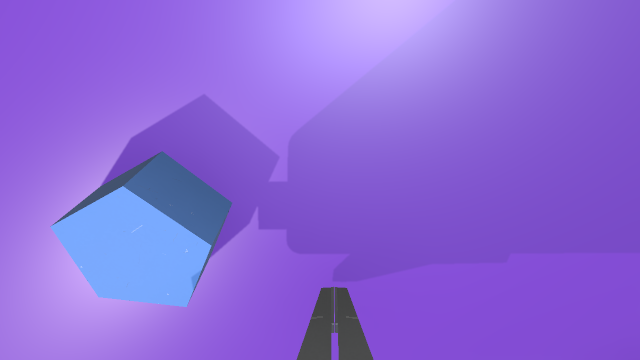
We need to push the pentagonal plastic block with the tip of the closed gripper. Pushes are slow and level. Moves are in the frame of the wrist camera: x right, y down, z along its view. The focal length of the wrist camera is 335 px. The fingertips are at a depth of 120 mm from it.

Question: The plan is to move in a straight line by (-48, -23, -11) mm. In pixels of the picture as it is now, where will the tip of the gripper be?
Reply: (189, 231)

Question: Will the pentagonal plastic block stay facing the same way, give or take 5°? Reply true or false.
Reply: true
